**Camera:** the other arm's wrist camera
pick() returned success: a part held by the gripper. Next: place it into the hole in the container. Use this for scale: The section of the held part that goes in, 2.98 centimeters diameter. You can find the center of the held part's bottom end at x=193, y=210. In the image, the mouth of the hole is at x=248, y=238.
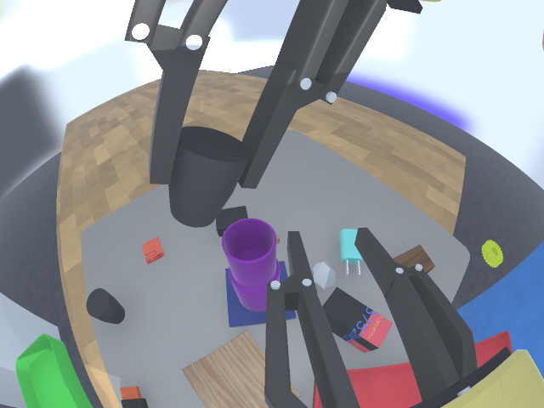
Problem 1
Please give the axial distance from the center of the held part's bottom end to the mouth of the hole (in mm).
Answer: 37.0 mm
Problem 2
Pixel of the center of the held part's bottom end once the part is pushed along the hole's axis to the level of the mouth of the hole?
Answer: x=210, y=251
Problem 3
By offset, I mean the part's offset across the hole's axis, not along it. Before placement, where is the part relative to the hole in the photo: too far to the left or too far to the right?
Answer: It's too far to the left.
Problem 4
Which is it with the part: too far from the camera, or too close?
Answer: Too close to the camera, 1.1 mm.
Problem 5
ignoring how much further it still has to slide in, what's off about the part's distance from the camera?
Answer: it's too close
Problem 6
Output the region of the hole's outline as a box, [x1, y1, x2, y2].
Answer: [224, 219, 273, 260]
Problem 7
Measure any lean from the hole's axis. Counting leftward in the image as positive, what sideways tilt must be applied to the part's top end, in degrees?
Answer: 27.3°
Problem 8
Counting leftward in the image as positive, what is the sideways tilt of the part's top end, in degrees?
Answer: -27.3°
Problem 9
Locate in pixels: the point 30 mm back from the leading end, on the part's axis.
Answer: x=208, y=155
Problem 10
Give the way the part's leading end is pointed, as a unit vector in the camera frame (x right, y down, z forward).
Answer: [-0.39, 0.75, 0.54]
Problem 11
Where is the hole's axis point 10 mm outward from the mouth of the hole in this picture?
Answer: x=246, y=228
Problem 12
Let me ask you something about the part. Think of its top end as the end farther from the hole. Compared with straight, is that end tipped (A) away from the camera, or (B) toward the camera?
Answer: A
